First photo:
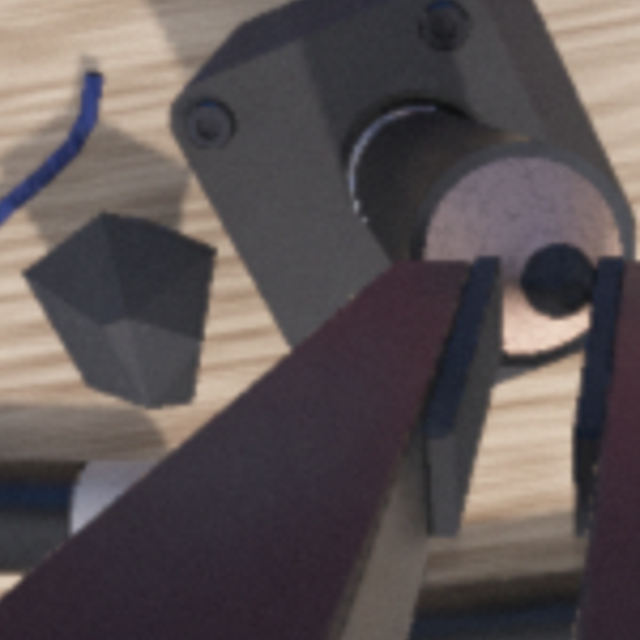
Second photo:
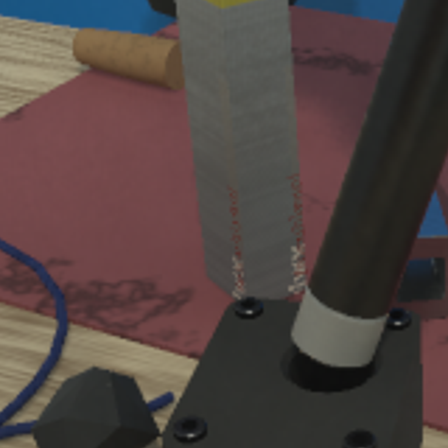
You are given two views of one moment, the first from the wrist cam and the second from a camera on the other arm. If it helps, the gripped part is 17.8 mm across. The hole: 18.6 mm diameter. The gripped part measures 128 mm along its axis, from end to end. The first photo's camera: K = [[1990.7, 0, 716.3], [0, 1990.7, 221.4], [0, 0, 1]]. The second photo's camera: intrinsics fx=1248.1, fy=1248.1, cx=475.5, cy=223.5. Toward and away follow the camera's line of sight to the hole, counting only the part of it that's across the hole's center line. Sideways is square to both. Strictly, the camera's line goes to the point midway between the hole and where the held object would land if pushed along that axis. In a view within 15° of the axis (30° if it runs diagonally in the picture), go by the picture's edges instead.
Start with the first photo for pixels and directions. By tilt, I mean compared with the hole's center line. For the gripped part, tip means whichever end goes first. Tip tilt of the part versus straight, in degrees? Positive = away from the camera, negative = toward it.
+19.6°

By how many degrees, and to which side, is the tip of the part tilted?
5.5° to the left

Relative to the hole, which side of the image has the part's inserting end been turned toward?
Left

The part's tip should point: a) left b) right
b
